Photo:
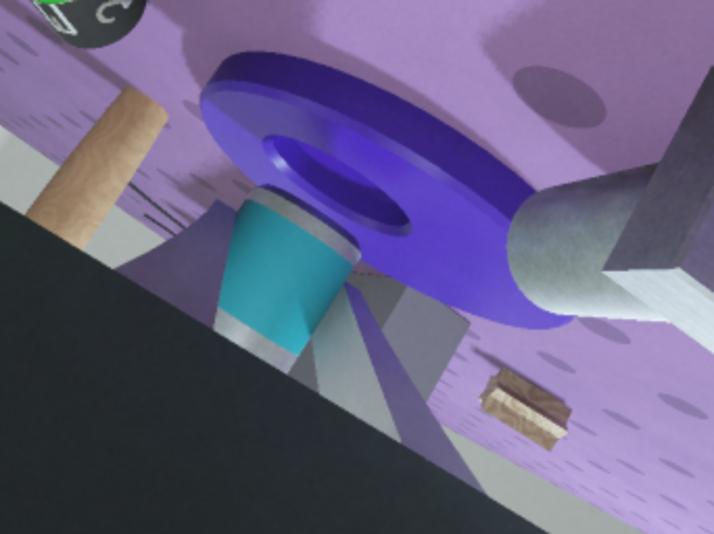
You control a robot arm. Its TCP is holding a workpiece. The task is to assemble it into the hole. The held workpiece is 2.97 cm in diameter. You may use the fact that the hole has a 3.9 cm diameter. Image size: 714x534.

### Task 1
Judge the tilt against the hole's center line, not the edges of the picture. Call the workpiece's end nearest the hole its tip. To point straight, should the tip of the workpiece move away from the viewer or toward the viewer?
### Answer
away
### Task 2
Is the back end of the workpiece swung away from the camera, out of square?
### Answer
Yes
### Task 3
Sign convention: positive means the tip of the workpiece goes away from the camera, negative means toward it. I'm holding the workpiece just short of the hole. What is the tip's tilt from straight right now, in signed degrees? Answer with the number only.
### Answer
-5
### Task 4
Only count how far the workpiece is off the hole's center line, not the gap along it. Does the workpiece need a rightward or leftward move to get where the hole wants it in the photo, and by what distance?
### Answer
Rightward, 1.4 mm
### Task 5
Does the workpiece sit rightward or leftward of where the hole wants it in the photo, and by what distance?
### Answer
Leftward, 1.4 mm
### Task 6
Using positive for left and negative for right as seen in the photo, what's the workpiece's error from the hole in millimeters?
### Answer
+1.4 mm
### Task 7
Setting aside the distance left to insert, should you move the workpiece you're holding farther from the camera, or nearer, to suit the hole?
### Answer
Farther
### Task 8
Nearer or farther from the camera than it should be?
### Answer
nearer
